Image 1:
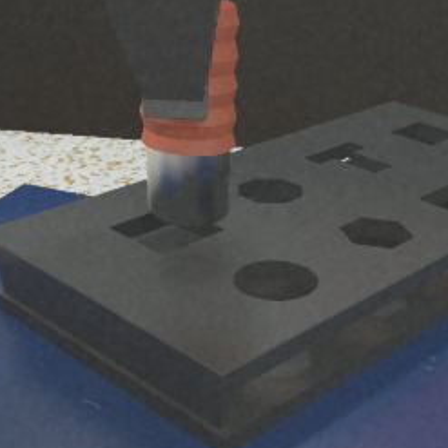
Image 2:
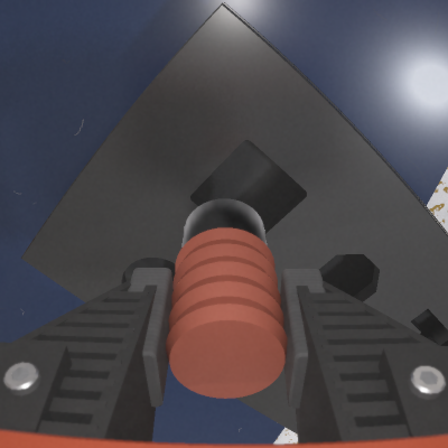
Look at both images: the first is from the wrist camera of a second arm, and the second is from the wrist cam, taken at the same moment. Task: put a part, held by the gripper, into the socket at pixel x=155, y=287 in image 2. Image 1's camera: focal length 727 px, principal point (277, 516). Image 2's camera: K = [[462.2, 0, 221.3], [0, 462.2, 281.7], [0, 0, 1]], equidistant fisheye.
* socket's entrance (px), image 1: (275, 279)
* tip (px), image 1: (189, 211)
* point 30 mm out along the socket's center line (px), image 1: (279, 165)
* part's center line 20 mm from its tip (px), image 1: (188, 135)
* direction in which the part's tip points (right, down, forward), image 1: [-0.07, 0.74, 0.67]
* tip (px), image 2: (224, 232)
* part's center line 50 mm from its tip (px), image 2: (227, 362)
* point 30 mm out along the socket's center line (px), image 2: (140, 348)
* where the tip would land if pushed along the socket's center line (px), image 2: (224, 219)
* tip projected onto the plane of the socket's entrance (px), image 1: (190, 239)
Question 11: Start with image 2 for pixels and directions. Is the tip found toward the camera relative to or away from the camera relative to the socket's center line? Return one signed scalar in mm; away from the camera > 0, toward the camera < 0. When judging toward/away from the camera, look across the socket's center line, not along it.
-29.7
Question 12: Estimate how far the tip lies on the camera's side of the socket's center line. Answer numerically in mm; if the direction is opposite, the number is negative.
29.7
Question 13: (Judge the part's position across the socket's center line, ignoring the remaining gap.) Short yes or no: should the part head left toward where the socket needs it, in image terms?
Yes
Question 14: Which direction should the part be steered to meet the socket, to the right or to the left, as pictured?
It should be steered to the left.
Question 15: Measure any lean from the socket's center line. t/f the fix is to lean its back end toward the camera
true
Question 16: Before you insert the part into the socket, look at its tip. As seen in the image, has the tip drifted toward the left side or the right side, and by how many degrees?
The left side, 3 degrees
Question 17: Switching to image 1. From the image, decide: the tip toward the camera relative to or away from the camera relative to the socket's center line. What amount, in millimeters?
away, 25.0 mm
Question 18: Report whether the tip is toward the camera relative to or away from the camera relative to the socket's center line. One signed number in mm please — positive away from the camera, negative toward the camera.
25.0
